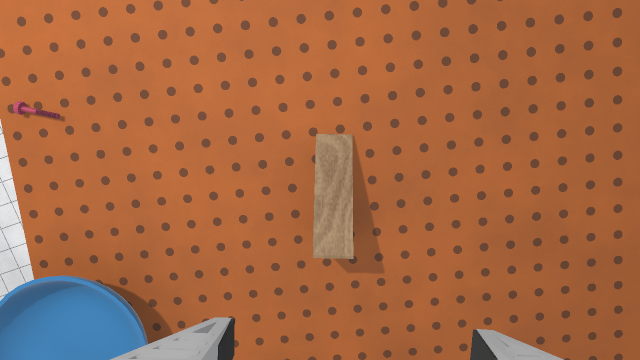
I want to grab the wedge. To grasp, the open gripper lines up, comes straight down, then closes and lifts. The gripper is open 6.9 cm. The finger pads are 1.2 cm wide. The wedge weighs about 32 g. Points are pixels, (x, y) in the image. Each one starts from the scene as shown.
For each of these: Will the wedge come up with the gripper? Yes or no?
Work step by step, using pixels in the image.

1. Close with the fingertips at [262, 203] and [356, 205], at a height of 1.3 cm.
Way in: clear.
The fingers overlap it by 2.0 cm from their tips.
Width at the pads: 2.6 cm
Once gripped, the pads press on it head-on.
Weight: about 32 g
Center of mass: [333, 207], 0.1 cm horizontally from the middle of where it's gripped
The pads can hold that.
Answer: Yes

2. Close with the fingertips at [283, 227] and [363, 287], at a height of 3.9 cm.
Way in: clear.
The fingers overlap it by 0.6 cm from their tips.
They meet a corner or a slope.
That's too steep for friction to hold.
Answer: No

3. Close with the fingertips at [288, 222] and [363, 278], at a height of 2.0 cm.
Way in: clear.
The fingers overlap it by 2.5 cm from their tips.
They meet a corner or a slope.
That's too steep for friction to hold.
Answer: No

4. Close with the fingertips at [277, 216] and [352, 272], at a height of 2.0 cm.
Way in: clear.
The fingers overlap it by 2.5 cm from their tips.
They meet a corner or a slope.
That's too steep for friction to hold.
Answer: No

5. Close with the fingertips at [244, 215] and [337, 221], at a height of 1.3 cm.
Way in: a finger hits the wedge at [344, 238].
Answer: No

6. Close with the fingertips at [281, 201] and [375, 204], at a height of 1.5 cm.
Way in: clear.
The fingers overlap it by 1.8 cm from their tips.
Width at the pads: 2.7 cm
Once gripped, the pads press on it head-on.
Weight: about 32 g
Center of mass: [333, 207], 0.3 cm horizontally from the middle of where it's gripped
The pads can hold that.
Answer: Yes

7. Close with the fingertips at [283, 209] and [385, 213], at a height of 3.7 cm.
Way in: clear.
Between the pads: nothing. They close 0.4 cm short of it.
Answer: No
